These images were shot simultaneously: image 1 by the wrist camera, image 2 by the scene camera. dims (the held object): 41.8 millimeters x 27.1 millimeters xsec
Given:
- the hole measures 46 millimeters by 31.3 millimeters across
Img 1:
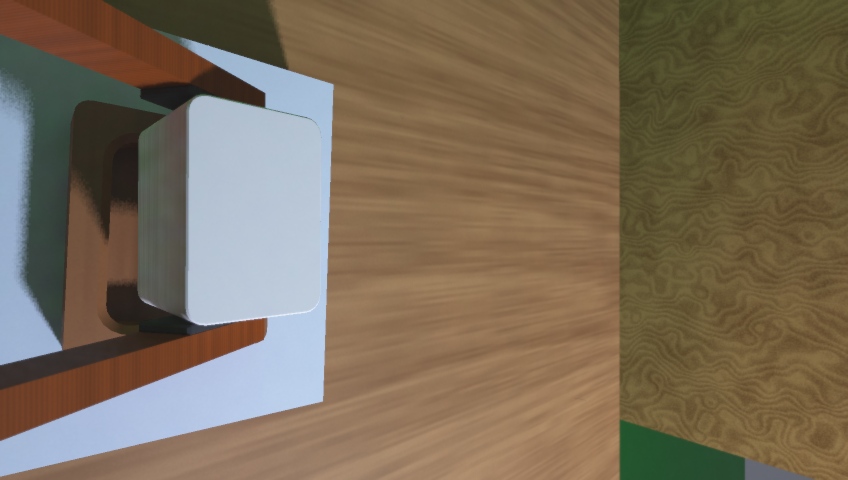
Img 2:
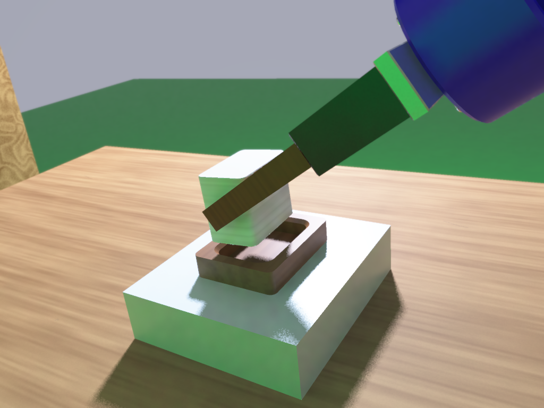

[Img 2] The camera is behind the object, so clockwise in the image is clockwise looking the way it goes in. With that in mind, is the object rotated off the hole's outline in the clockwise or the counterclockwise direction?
It's rotated off in the counterclockwise direction.

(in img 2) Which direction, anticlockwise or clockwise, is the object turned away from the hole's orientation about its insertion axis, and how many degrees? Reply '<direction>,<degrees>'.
anticlockwise,2

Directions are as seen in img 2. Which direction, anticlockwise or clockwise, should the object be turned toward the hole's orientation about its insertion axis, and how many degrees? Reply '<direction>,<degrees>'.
clockwise,2

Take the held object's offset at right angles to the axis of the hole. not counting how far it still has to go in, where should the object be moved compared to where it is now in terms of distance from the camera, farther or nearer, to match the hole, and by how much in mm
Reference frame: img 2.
farther, 2.4 mm

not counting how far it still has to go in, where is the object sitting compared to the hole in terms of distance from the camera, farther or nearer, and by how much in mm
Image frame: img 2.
nearer, 2.4 mm

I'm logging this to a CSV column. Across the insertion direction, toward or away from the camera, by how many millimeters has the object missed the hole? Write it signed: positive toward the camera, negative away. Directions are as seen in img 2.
2.4

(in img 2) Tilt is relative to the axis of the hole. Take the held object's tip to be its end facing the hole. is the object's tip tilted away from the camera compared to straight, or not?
no

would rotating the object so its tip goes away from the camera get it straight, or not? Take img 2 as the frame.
yes

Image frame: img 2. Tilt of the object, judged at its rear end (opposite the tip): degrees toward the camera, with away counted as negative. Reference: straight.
-2°

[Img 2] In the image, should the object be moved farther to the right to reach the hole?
Yes

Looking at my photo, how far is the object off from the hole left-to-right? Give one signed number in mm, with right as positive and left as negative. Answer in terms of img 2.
-4.3 mm

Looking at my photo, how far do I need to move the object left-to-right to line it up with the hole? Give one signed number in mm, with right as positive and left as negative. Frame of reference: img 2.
+4.3 mm

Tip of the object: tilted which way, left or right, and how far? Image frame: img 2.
3° to the right

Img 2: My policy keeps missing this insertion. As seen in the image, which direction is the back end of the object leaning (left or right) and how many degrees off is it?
Left, 3 degrees

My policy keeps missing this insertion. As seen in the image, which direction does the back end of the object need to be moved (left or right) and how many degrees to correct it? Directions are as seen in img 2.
Right, 3 degrees
